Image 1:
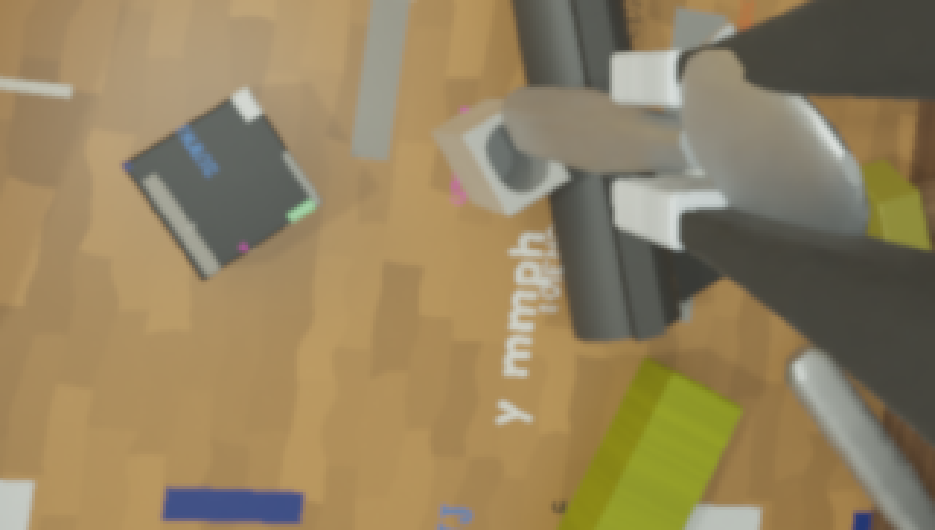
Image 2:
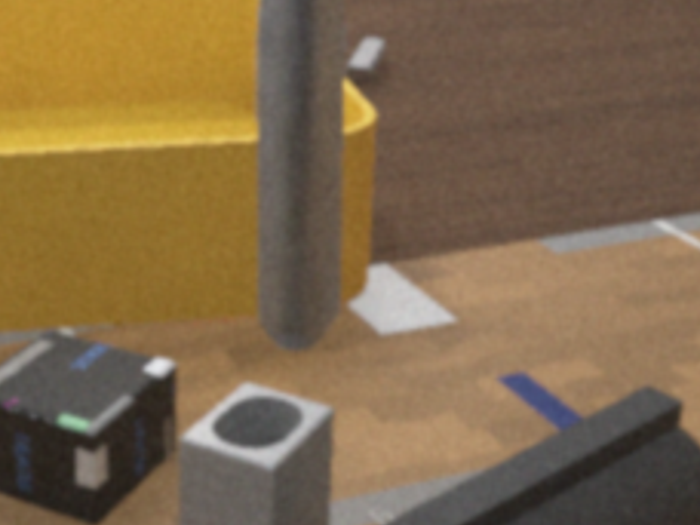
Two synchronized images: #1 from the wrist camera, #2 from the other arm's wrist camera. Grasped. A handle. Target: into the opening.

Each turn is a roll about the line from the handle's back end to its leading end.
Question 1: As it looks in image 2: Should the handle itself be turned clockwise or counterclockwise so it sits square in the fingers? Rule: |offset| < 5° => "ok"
Clockwise

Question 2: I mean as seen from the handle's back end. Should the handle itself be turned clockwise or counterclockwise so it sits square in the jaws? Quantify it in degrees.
Clockwise, 26°

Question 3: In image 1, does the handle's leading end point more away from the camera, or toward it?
Away

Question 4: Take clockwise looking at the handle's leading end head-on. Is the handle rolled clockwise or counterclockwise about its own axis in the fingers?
Clockwise

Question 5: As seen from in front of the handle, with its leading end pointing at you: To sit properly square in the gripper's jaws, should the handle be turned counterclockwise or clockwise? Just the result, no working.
Counterclockwise
